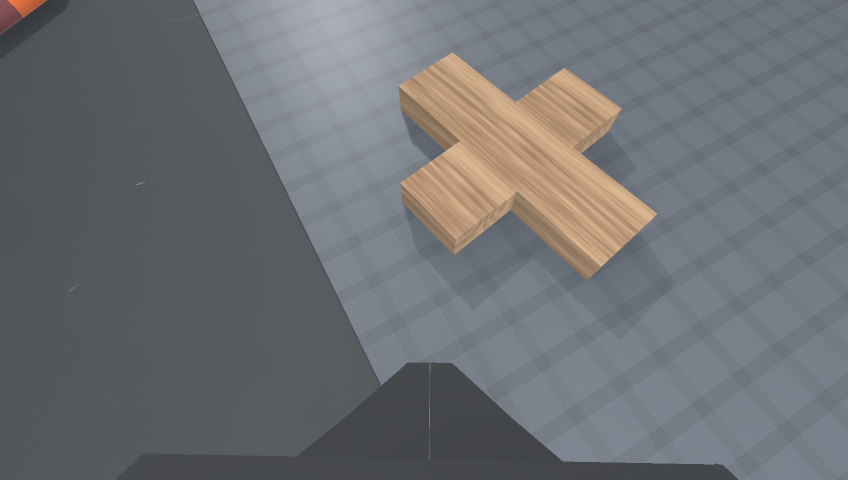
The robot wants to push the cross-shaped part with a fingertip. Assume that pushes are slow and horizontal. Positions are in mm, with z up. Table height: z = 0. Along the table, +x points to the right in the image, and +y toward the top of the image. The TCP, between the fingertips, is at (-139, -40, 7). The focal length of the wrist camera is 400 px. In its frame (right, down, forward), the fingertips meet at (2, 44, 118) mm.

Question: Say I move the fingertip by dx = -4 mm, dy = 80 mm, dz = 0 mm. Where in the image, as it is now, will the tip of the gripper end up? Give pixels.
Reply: (416, 166)

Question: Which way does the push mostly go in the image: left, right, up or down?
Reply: up

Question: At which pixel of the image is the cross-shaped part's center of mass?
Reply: (512, 155)

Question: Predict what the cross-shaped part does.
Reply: It slides, and turns clockwise by about 25° (seen from above).
